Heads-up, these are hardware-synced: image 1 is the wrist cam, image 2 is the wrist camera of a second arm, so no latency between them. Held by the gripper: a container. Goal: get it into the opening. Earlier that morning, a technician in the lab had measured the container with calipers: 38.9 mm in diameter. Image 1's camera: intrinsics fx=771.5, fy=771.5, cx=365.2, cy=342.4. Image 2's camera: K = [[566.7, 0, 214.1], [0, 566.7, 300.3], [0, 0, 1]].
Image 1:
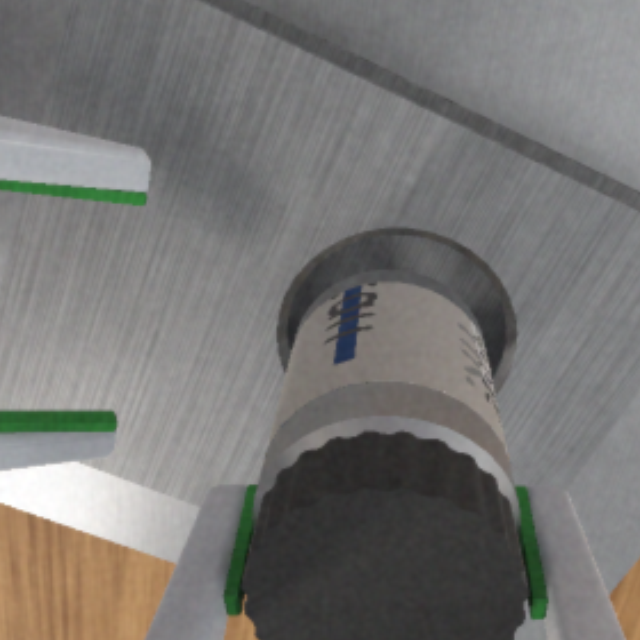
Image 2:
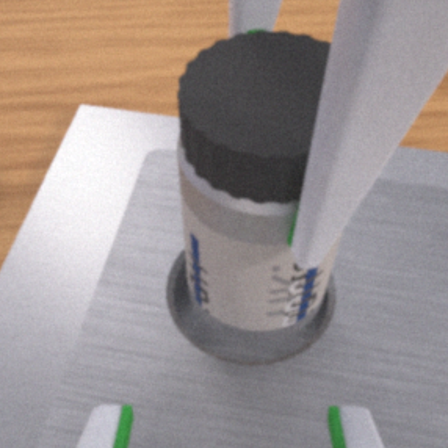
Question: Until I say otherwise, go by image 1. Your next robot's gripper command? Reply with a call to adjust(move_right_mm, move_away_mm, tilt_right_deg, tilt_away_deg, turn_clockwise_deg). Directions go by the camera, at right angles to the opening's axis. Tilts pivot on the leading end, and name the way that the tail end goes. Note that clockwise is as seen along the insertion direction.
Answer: adjust(1.5, -0.9, 0, 0, 0)
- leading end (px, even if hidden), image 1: [388, 353]
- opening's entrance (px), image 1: [396, 342]
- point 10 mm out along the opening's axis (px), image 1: [396, 365]
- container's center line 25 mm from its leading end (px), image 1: [387, 419]
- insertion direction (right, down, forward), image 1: [0.04, -0.46, 0.89]
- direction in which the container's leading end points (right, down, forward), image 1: [0.04, -0.46, 0.89]
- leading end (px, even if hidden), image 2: [255, 286]
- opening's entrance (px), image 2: [250, 288]
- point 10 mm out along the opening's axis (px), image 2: [252, 269]
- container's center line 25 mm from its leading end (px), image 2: [260, 231]
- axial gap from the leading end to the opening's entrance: 0.0032 m
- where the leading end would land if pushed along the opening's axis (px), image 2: [255, 292]
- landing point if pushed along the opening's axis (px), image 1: [389, 345]
